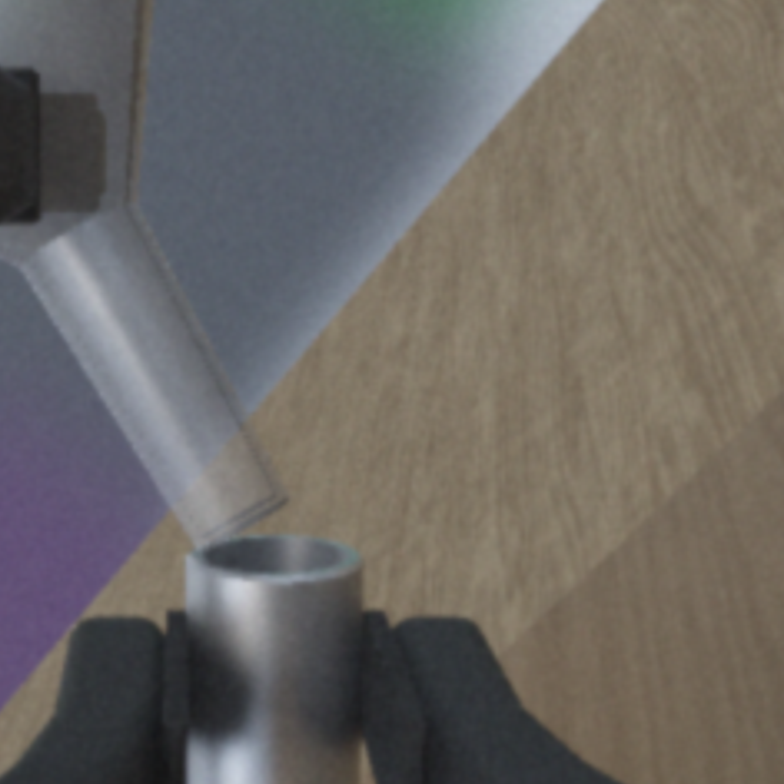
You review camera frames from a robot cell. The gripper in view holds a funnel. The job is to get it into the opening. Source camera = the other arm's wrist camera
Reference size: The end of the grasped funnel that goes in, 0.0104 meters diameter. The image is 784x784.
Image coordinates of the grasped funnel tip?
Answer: [244, 524]

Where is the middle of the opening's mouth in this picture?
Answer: [275, 554]

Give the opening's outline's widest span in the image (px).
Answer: 146

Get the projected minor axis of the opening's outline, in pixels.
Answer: 36

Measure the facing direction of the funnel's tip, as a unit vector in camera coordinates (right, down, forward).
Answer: [0.50, 0.87, 0.01]

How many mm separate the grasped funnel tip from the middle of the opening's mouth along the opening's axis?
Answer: 2 mm

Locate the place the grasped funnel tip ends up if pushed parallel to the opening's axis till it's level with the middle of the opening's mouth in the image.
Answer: [244, 553]

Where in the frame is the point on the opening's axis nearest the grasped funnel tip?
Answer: [275, 525]

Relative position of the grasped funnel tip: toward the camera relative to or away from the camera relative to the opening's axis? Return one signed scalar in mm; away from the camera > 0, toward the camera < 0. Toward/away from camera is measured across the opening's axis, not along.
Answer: 0

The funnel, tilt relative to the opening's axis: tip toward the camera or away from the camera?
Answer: Toward

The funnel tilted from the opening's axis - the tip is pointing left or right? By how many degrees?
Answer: 30 degrees right

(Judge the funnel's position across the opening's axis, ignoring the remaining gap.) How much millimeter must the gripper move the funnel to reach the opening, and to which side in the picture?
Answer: 2 mm to the right

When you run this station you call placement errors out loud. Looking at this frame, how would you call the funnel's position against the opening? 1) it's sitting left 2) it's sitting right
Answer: 1
